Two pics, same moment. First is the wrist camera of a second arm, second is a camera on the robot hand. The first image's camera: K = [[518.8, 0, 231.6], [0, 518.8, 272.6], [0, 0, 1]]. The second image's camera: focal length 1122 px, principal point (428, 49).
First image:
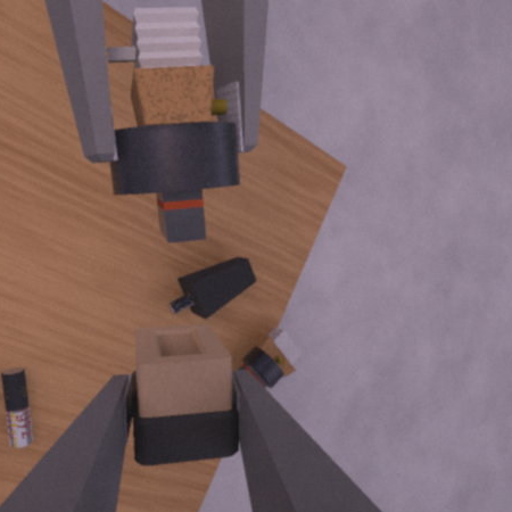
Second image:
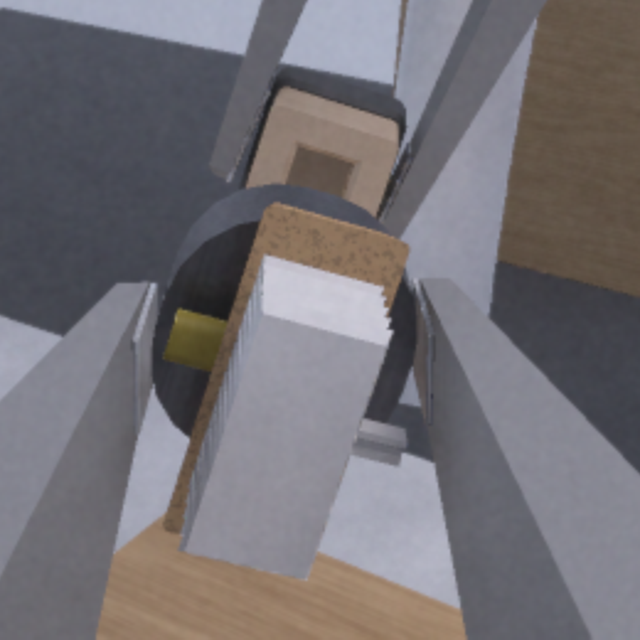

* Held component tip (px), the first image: (181, 235)
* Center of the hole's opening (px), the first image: (177, 341)
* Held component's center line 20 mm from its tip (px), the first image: (173, 154)
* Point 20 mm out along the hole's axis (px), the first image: (175, 265)
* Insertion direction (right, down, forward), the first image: [0.01, 0.99, 0.13]
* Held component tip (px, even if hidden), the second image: (286, 268)
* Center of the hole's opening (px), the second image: (303, 225)
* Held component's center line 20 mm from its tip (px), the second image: (286, 327)
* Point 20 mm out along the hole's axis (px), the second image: (292, 272)
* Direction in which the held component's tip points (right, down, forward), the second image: [-0.12, -0.17, 0.98]
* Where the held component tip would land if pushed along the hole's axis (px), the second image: (303, 202)
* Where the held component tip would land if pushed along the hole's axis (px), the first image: (184, 344)
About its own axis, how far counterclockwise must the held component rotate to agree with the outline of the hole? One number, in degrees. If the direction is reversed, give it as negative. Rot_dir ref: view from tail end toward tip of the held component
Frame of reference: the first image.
0
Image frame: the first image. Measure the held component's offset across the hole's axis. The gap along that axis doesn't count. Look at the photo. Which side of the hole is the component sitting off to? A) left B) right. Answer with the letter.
B
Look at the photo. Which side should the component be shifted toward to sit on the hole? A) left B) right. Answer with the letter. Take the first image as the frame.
A
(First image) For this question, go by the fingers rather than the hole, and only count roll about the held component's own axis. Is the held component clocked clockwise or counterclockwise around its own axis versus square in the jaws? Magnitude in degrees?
Clockwise, 17°
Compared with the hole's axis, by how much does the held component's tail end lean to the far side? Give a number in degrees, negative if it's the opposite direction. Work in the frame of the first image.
-4
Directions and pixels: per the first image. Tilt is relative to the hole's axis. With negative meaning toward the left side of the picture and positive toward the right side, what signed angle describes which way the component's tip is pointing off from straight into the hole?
+4°
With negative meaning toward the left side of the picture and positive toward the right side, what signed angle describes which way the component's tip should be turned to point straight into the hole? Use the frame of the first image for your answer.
-4°
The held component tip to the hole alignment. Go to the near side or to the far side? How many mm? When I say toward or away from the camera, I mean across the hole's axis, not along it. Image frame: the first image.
Far side, 4 mm
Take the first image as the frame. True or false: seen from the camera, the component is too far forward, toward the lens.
True
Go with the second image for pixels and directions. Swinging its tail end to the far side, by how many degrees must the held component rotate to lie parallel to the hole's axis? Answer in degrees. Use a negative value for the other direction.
3
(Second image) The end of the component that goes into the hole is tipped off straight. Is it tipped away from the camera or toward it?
away
